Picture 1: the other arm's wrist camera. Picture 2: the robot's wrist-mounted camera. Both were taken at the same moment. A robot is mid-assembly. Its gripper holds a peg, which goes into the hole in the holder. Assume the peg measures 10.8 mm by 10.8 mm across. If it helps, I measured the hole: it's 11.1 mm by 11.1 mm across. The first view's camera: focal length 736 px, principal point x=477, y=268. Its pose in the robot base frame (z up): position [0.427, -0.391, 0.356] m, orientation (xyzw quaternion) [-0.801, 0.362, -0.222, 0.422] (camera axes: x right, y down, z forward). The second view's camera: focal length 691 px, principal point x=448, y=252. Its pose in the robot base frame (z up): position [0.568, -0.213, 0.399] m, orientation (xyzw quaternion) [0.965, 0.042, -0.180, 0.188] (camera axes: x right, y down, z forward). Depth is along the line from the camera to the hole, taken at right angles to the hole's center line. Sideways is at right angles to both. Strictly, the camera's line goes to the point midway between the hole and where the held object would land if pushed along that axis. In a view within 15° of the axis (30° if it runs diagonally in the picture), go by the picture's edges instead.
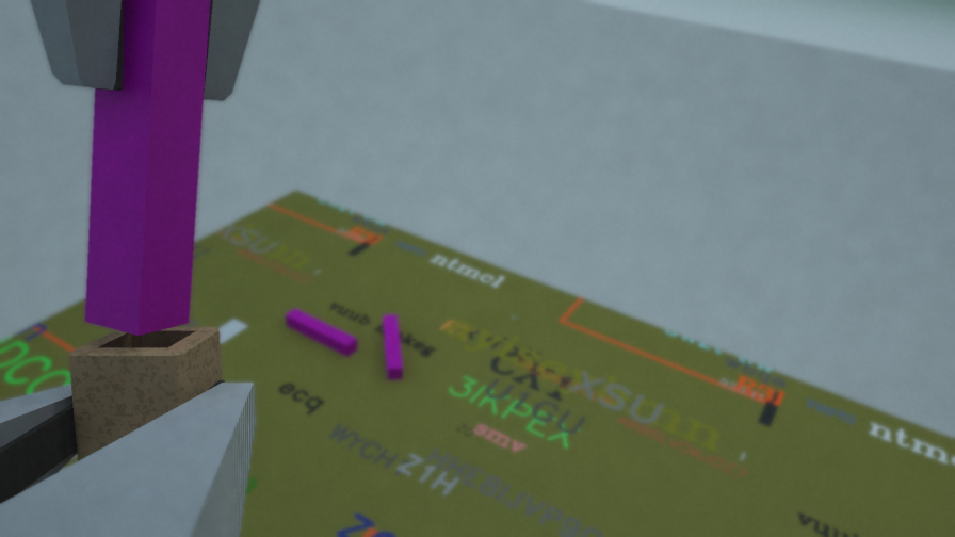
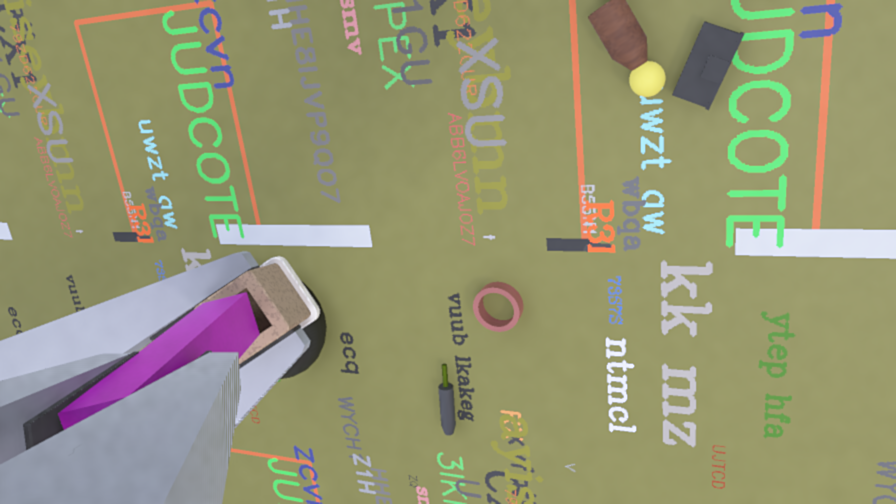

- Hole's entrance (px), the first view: x=148, y=339
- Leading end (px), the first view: x=138, y=322
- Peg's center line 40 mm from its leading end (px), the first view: x=152, y=69
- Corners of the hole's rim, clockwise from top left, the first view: x=96, y=347, x=131, y=331, x=196, y=331, x=168, y=347
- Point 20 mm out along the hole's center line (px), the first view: x=139, y=216
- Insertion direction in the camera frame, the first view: [0.00, 0.99, 0.15]
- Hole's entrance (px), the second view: x=241, y=319
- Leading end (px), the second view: x=231, y=319
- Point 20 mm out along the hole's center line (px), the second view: x=207, y=335
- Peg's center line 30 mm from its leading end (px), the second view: x=185, y=362
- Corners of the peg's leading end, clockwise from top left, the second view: x=202, y=303, x=246, y=292, x=259, y=334, x=216, y=345
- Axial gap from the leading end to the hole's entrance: 3 mm
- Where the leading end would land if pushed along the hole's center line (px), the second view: x=235, y=316
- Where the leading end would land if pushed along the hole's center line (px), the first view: x=139, y=340

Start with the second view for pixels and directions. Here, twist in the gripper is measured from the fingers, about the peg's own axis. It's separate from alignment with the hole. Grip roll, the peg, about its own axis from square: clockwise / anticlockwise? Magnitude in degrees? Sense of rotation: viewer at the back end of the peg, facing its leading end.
Anticlockwise, 13°

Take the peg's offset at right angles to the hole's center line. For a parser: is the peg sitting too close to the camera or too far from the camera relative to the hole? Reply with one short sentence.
It is too far from the camera.

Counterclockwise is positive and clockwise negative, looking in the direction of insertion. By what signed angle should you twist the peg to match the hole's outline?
+20°

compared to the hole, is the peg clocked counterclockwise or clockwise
clockwise

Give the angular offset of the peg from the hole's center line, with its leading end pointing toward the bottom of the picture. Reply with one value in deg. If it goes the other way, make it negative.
-7

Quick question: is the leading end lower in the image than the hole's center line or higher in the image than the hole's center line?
Higher

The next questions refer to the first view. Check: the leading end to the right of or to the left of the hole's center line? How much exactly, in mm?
Left, 1 mm

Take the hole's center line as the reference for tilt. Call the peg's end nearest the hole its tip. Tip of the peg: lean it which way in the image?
Right
